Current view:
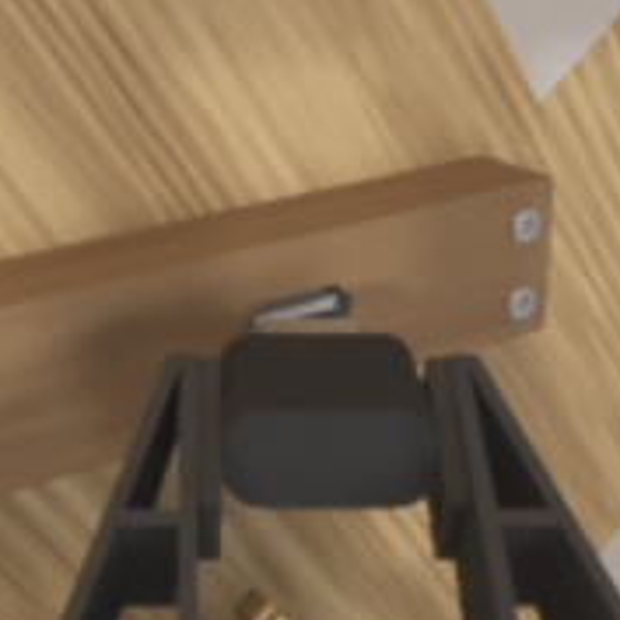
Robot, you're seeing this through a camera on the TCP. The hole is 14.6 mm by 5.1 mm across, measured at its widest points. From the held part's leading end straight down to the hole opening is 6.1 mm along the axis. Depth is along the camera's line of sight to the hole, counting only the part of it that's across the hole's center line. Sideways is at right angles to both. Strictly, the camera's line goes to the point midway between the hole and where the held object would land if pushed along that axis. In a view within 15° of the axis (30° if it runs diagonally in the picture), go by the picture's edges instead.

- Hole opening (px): (300, 314)
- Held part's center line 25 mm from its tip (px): (329, 453)
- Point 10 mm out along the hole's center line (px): (357, 342)
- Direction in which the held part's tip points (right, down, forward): [0.00, -0.35, 0.94]
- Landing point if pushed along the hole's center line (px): (275, 319)
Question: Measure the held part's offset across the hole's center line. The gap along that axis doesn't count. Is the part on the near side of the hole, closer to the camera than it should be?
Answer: Yes
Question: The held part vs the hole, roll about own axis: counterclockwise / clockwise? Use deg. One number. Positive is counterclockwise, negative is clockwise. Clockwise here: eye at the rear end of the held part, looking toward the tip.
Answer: 0
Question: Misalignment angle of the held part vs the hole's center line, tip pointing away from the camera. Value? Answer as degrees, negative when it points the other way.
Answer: +27
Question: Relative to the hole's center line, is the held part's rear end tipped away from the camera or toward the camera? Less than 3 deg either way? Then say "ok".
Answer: Toward
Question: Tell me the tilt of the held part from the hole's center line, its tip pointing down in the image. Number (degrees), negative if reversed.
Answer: -20
